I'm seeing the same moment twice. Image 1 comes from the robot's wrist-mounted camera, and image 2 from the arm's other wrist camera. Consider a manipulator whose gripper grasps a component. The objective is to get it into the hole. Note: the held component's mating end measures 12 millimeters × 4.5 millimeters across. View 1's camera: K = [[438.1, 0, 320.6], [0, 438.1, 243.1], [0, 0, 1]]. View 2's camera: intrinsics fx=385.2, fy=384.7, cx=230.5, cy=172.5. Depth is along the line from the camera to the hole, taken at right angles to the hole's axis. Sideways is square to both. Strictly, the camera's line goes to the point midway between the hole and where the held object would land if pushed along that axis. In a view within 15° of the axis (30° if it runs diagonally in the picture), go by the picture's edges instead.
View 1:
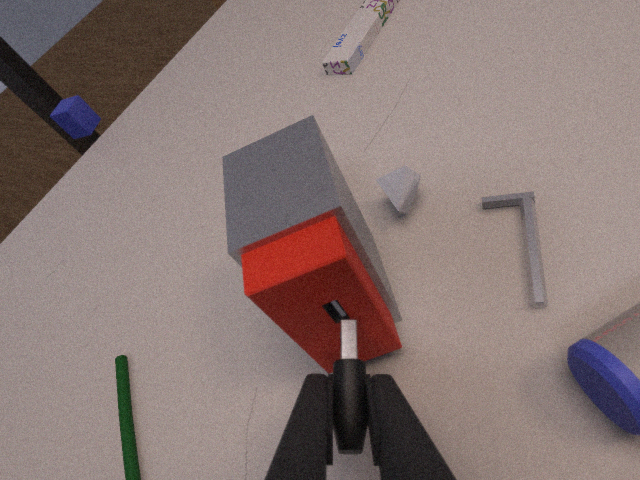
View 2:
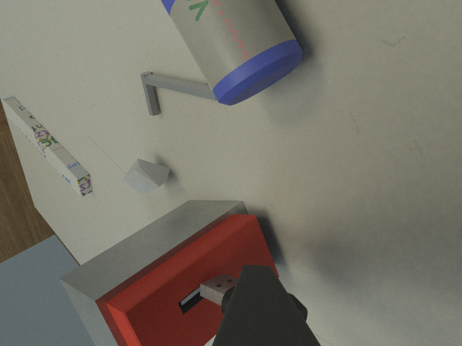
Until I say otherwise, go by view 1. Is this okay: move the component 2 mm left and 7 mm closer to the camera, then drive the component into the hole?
Not yet. Swing the component's rear end 12.6° right and 8.7° closer to the camera, pivoting on its leading end. Twist it 19.8° counterclockwise, as seen from its rear end. Then make that move, and guide it straight in.
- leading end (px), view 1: (347, 326)
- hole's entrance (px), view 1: (336, 312)
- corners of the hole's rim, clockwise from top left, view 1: (321, 305), (336, 299), (350, 318), (336, 323)
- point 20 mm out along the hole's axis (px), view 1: (352, 376)
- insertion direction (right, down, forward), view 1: [-0.18, -0.74, 0.65]
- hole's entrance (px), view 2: (194, 297)
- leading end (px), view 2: (212, 284)
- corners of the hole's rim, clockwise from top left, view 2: (177, 302), (205, 281), (210, 292), (183, 314)
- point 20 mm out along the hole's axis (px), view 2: (230, 311)
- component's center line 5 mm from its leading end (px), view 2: (222, 288)
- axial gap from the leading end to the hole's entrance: 2 mm
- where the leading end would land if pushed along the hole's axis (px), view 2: (209, 283)
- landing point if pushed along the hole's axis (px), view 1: (346, 321)
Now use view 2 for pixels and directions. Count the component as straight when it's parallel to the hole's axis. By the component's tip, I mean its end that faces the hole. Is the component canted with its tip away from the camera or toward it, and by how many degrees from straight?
Tip toward the camera, 14.5°
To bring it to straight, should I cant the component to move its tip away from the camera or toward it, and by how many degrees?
Tip away from the camera, 14.5°
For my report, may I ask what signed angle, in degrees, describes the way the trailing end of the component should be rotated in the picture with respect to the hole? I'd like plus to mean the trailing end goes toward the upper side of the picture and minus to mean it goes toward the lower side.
+4.8°
